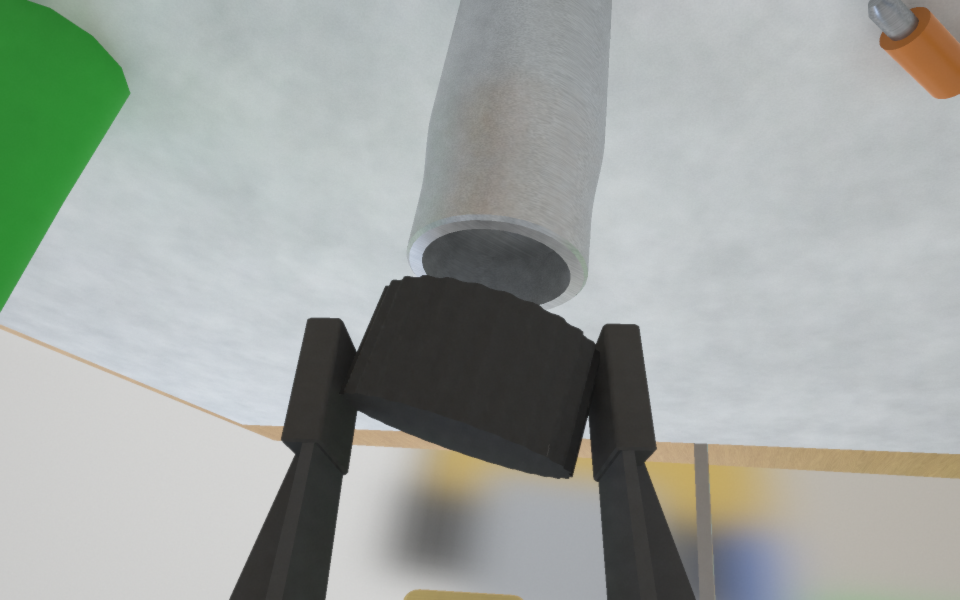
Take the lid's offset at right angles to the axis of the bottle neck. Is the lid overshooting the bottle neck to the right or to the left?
right

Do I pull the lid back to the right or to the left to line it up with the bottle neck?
left

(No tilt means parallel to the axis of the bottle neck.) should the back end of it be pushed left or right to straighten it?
right

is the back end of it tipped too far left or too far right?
left

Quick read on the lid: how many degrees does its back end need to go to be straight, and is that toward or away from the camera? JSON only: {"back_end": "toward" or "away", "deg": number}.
{"back_end": "toward", "deg": 6.0}

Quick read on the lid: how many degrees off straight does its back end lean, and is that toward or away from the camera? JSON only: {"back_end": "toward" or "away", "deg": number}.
{"back_end": "away", "deg": 6.0}

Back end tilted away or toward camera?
away

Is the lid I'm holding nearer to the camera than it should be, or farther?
It's nearer than it should be.

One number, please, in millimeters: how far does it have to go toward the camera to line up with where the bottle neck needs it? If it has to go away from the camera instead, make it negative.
-2 mm

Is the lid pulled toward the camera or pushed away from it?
pulled
